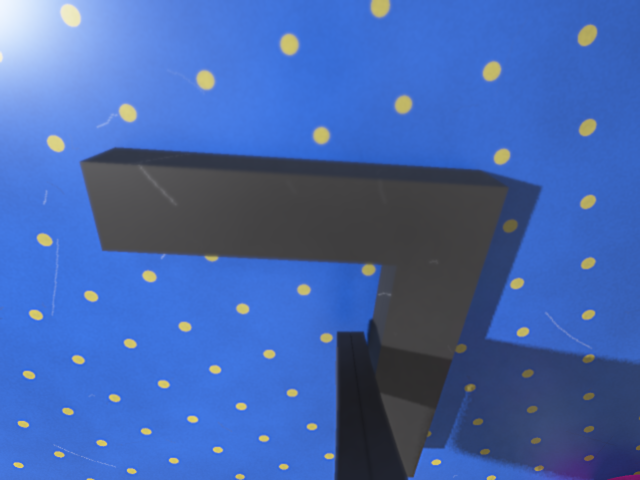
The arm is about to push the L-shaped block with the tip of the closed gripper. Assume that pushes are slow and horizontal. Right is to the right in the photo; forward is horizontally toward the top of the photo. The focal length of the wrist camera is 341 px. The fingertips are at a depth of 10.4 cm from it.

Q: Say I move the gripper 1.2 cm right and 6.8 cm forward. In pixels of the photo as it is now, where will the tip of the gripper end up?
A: [417, 109]

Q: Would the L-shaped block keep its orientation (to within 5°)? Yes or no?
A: Yes

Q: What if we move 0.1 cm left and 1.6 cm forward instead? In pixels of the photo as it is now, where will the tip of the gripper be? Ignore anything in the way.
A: [348, 304]

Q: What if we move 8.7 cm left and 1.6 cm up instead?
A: [20, 396]
